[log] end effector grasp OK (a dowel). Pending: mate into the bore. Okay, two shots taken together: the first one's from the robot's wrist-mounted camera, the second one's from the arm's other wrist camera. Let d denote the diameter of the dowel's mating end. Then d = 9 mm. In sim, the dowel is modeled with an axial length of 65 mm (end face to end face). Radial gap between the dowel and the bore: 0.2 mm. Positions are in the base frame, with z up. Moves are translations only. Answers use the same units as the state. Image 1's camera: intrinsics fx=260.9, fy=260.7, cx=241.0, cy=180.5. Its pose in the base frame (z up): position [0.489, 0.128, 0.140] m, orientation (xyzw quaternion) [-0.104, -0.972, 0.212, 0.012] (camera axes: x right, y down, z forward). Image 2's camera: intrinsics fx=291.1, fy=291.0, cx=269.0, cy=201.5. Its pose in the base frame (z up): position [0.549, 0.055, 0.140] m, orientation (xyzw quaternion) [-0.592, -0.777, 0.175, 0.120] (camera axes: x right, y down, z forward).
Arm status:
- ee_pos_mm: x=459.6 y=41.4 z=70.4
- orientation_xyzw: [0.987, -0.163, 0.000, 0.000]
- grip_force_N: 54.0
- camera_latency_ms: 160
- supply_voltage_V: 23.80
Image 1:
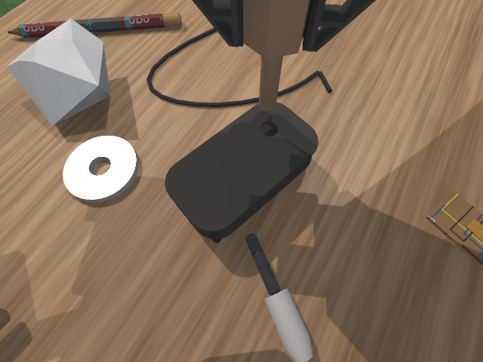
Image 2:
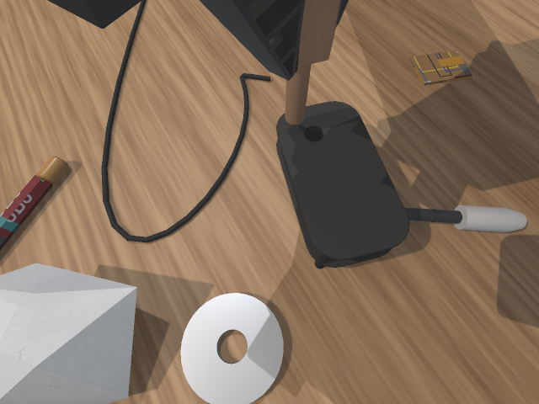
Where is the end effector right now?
x=459.6 y=41.4 z=70.4

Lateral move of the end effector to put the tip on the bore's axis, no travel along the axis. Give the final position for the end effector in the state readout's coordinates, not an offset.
x=460.7 y=51.5 z=70.4
